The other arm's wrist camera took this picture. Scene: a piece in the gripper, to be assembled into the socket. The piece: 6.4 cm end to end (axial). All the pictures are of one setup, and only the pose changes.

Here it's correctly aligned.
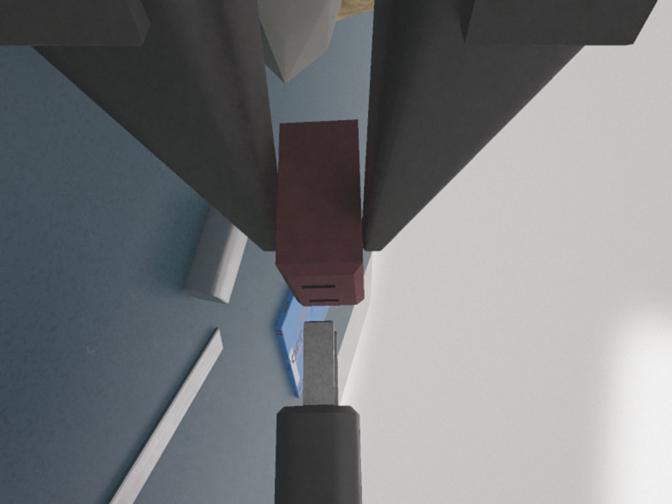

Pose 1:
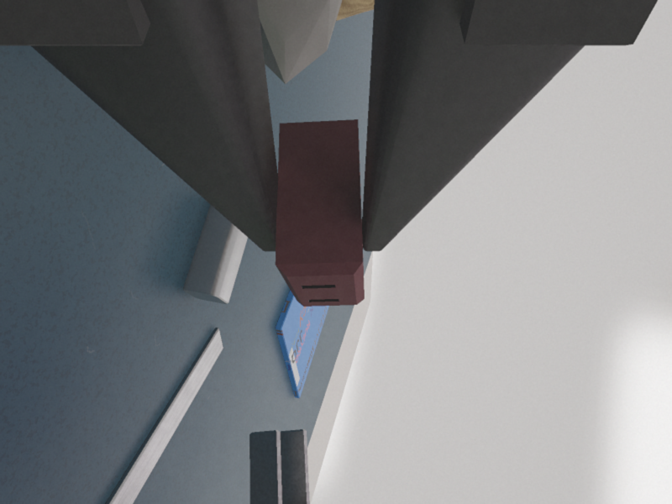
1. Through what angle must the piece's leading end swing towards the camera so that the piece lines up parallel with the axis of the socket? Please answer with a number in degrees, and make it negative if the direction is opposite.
2

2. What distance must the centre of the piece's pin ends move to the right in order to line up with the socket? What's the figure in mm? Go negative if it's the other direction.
9.0

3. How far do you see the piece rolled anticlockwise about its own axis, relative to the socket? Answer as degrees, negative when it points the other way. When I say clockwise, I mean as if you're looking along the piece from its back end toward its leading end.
18

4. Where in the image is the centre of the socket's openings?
[321, 294]

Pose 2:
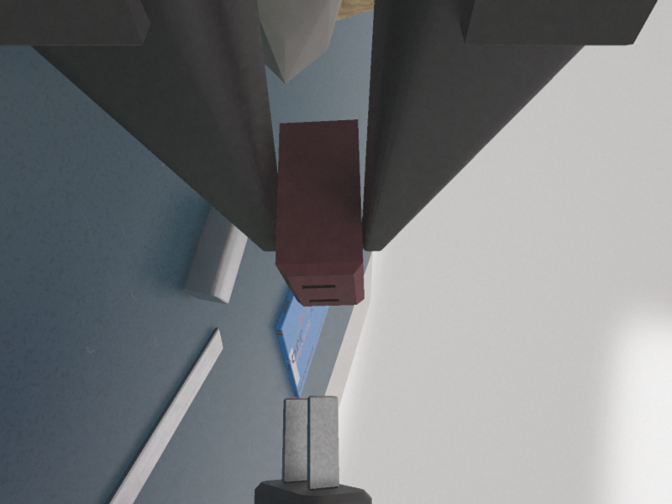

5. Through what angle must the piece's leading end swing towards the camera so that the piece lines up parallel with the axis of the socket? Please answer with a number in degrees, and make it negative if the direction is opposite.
-1

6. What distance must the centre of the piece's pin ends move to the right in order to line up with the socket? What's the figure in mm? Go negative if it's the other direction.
2.6

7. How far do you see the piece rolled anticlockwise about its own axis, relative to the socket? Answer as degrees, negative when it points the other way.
-32

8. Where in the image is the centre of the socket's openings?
[321, 294]

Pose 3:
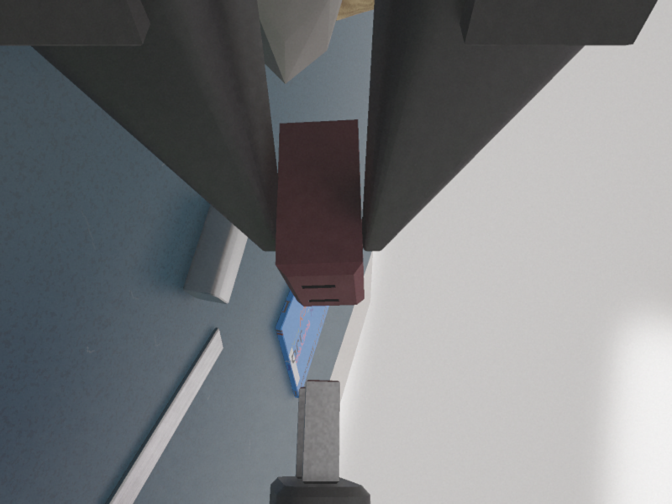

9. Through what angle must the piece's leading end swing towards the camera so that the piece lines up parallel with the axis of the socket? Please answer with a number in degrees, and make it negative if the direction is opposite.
2

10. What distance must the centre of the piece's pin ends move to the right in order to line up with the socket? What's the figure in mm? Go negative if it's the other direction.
0.7

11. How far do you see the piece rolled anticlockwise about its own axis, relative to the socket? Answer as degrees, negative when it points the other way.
-13

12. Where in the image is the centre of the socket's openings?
[321, 294]

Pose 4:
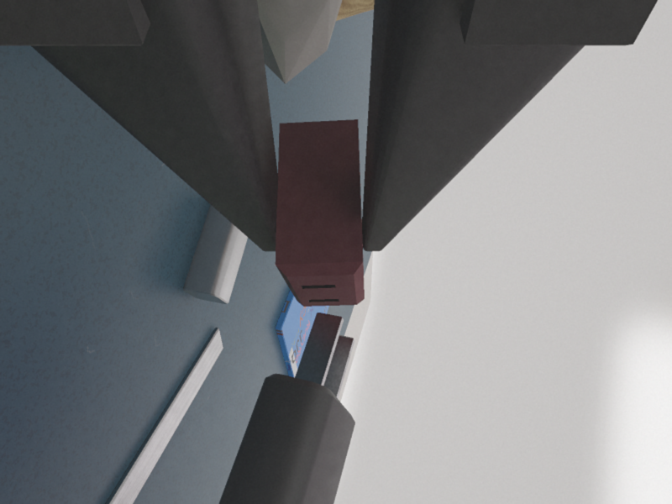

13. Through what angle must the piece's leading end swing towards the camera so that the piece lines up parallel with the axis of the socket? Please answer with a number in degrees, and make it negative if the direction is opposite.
9

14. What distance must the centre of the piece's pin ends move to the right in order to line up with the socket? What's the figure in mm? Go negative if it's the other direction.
-3.6

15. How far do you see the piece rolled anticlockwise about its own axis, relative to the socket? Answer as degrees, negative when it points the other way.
12

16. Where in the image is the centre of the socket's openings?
[321, 294]
